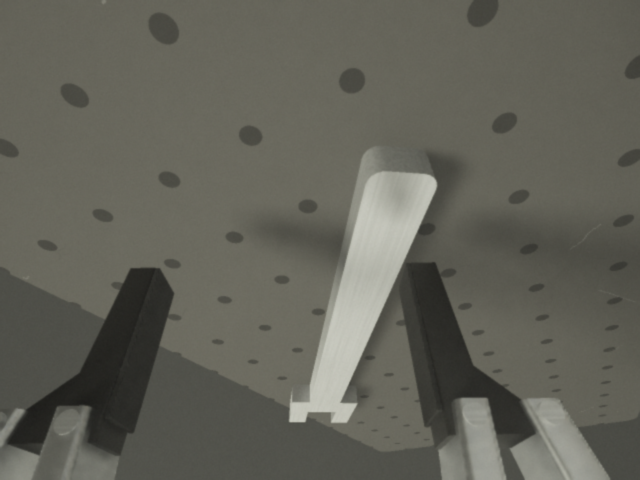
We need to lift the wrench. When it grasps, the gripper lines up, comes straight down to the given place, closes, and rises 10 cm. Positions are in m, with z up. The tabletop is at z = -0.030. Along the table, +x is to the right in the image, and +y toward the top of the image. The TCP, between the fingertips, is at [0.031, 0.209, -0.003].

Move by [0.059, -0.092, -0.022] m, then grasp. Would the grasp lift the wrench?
No

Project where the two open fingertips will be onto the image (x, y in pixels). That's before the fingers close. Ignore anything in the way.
[348, 345] and [477, 343]

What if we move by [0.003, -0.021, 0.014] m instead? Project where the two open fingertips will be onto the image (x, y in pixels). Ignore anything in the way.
[187, 357] and [407, 352]

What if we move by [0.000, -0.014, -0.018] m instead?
[194, 259] and [387, 256]
